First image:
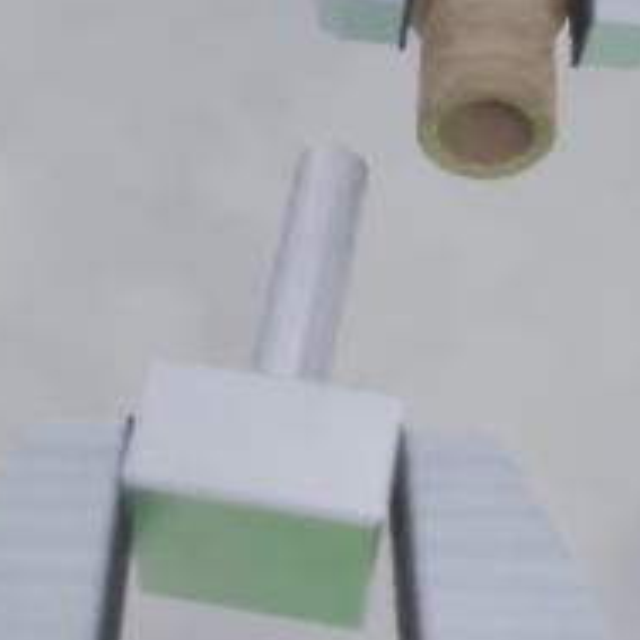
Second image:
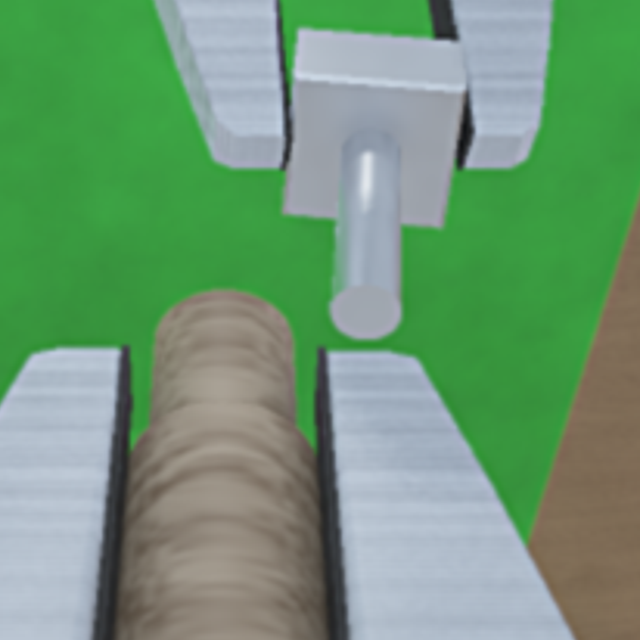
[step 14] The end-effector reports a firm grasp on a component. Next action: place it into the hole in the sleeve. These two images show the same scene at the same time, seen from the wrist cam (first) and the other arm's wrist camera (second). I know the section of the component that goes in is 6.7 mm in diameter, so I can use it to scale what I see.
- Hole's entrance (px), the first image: [486, 136]
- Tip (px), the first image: [332, 170]
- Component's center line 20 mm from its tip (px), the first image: [294, 352]
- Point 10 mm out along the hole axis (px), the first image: [485, 221]
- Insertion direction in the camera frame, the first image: [0.08, -0.83, 0.55]
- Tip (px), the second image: [366, 312]
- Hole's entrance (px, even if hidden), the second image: [223, 342]
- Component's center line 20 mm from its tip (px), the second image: [369, 196]
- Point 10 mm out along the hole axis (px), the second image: [224, 277]
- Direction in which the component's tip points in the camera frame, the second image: [-0.10, 0.63, -0.77]
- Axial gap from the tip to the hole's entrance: 5.5 mm
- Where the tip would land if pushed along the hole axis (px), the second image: [370, 348]
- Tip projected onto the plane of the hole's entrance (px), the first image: [336, 125]

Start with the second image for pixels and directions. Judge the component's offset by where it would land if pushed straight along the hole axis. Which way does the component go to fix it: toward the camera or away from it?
Toward the camera, 1.7 mm.

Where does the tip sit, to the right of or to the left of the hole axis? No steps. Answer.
Right

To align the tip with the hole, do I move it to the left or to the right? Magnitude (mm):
13.5 mm left

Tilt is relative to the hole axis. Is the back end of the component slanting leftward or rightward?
It slants rightward.

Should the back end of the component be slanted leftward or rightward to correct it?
It should be slanted leftward.
